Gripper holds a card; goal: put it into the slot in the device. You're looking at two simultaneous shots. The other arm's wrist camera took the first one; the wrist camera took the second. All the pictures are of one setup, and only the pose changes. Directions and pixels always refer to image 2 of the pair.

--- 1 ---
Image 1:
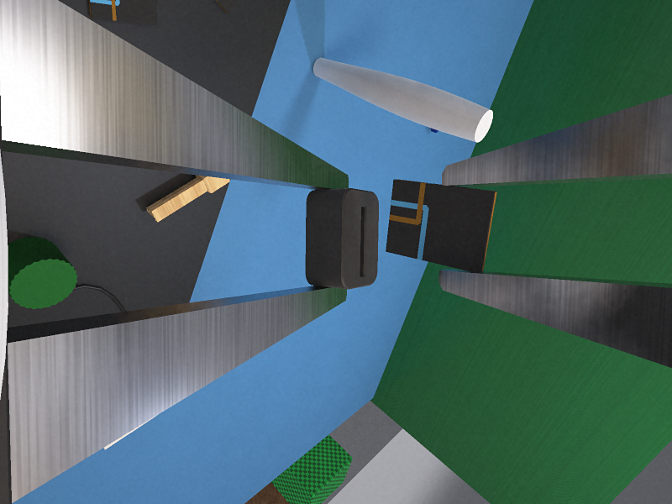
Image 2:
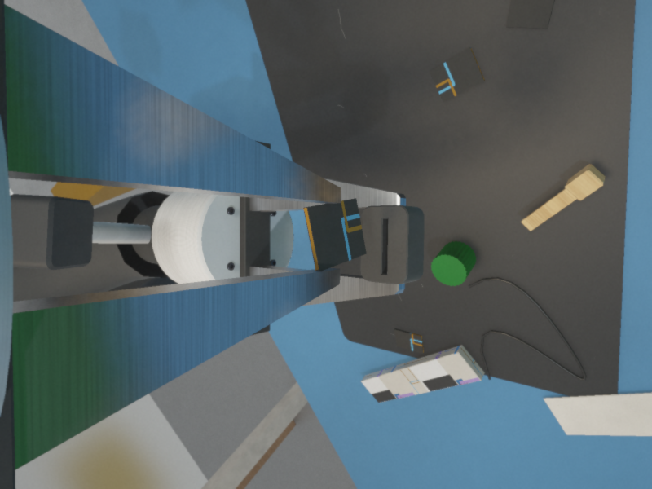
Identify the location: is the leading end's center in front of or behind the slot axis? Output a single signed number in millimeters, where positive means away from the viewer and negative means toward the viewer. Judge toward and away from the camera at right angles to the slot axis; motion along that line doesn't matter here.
4.2
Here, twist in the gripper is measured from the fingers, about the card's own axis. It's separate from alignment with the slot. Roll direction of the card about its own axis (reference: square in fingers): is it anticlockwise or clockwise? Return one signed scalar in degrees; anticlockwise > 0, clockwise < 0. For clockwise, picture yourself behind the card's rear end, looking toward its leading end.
7
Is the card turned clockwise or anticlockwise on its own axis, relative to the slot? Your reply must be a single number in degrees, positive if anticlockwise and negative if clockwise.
7
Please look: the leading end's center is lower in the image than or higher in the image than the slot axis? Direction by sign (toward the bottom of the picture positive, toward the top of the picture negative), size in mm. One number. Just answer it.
-8.9
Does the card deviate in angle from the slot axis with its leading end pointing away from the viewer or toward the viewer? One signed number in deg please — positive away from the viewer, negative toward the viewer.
0
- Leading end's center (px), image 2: x=359, y=226

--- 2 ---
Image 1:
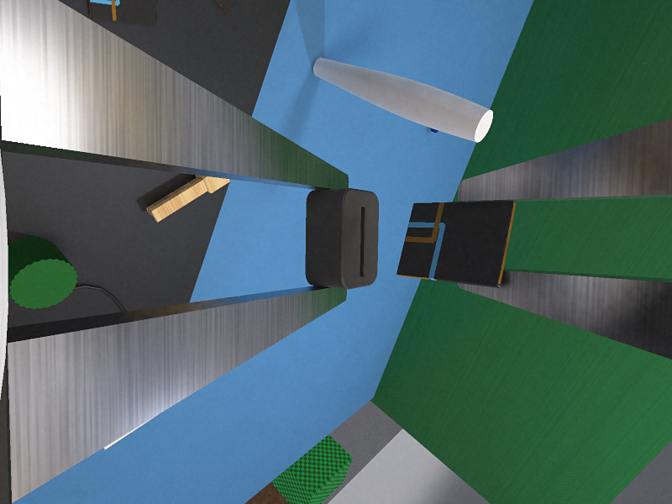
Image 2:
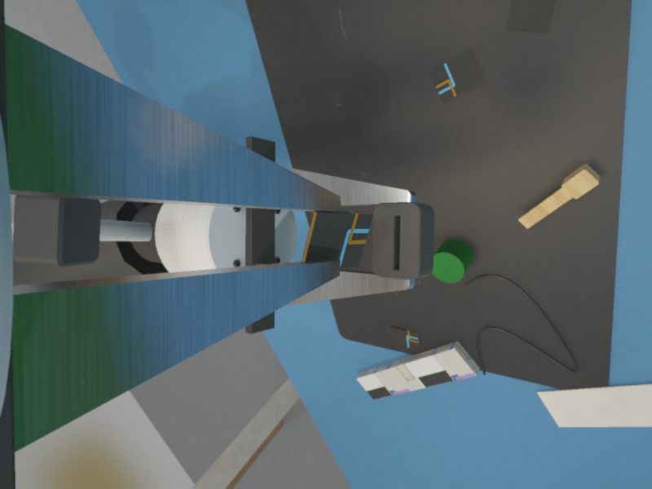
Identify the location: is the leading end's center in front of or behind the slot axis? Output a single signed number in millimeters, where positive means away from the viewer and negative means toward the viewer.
5.3
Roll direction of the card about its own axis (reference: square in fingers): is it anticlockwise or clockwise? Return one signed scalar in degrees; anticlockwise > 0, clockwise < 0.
-20
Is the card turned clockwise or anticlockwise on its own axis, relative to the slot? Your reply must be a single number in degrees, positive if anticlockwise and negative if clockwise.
-20
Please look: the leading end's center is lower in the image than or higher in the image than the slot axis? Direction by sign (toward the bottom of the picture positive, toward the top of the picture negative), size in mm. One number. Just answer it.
-1.6
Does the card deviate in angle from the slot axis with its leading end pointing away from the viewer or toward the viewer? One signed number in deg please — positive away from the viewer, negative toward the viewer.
-9
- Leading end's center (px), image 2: x=364, y=240

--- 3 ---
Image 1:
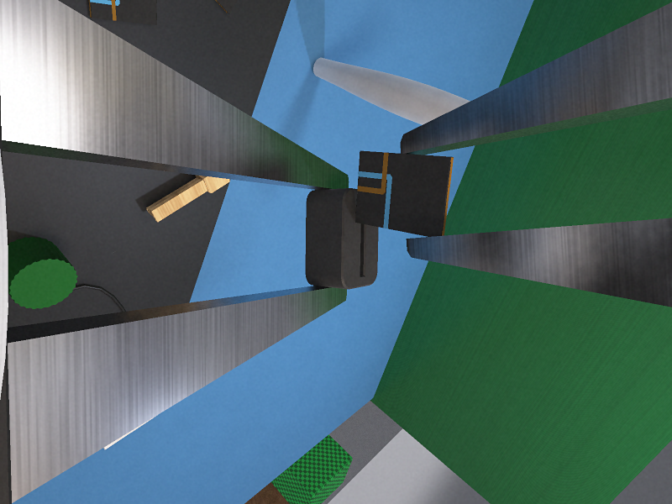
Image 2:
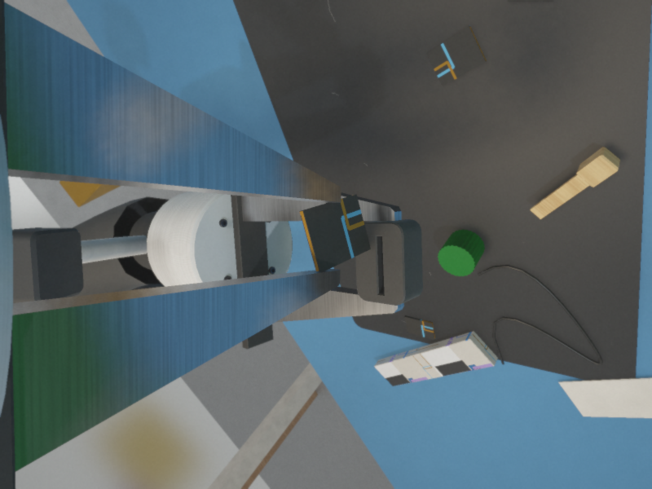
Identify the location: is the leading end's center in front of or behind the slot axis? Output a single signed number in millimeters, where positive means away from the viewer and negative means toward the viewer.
2.8
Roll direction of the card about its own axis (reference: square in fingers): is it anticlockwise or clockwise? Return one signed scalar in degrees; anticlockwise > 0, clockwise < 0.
8
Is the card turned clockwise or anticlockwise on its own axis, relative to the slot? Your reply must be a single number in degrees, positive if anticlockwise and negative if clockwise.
8
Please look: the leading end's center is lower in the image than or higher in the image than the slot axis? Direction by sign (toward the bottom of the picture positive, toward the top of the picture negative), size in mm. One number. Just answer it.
-19.4
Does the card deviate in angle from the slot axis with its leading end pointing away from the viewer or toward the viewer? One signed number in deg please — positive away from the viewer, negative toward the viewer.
-5
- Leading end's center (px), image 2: x=362, y=222

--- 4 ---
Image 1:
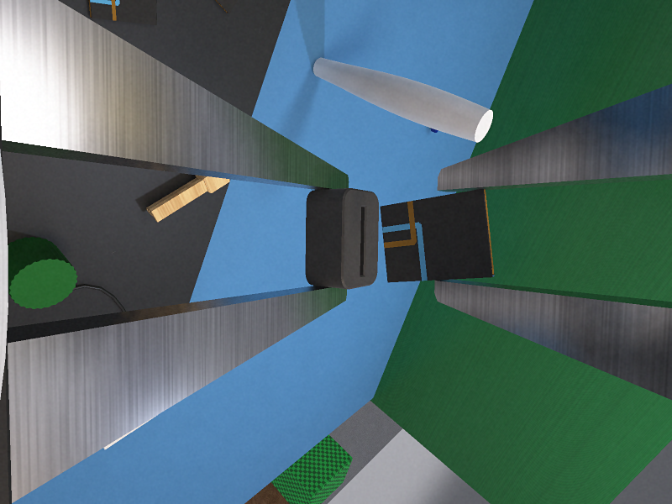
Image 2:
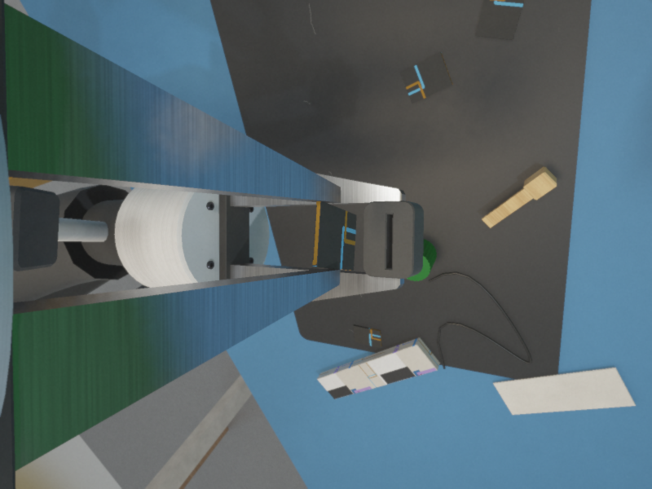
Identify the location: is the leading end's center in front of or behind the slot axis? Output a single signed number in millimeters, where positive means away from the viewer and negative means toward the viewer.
11.0
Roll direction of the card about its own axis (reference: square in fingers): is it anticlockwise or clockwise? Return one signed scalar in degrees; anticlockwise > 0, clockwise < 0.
1
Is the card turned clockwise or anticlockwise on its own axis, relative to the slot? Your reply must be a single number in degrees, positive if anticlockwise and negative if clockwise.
1
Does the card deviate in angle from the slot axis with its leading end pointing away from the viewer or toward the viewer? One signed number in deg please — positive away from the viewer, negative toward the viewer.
1
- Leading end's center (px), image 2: x=353, y=242
